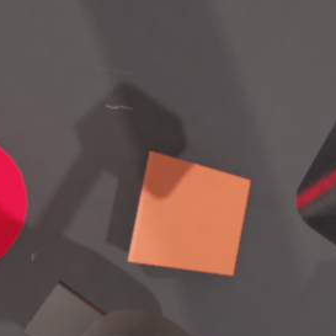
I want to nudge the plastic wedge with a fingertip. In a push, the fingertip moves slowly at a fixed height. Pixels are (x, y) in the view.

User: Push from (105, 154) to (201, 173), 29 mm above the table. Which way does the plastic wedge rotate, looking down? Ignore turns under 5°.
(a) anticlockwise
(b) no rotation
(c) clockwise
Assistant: c
